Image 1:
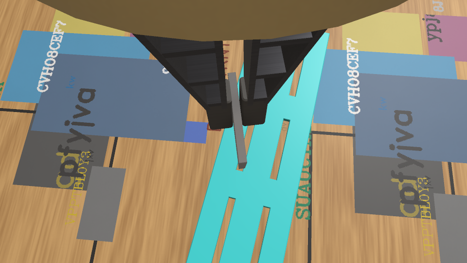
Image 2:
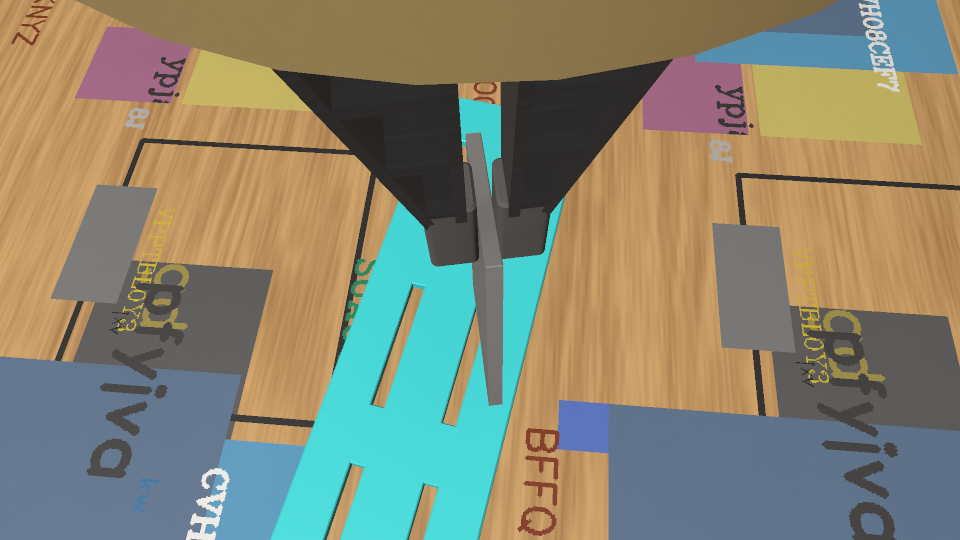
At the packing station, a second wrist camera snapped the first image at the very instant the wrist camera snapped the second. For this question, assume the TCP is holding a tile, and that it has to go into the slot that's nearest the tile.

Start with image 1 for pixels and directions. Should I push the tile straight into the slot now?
No. Tilt the tile's top 10 degrees to the far side, pivoting on its tip. Twist it 22 degrees clockwise, as seen from its top. Shift the tile 5.0 mm right and 0.8 mm to the far side. Then guide it straight in.
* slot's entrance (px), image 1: (247, 140)
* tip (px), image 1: (237, 135)
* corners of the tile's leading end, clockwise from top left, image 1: (230, 104), (236, 103), (244, 168), (238, 169)
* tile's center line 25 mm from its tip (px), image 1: (237, 127)
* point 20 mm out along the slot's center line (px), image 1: (247, 128)
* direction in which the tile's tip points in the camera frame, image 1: [0.02, 0.15, 0.99]
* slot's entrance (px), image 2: (467, 359)
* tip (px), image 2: (486, 341)
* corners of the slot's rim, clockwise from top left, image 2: (478, 298), (491, 301), (455, 425), (441, 422)
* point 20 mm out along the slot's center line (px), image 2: (464, 328)
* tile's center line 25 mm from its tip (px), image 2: (485, 278)
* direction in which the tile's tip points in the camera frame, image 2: [0.02, 0.61, 0.79]
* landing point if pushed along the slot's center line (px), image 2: (487, 356)
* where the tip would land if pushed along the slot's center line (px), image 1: (237, 141)
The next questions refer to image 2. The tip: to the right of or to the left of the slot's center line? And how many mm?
5.0 mm right
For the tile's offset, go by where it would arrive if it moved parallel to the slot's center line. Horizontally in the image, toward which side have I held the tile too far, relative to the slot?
The right.
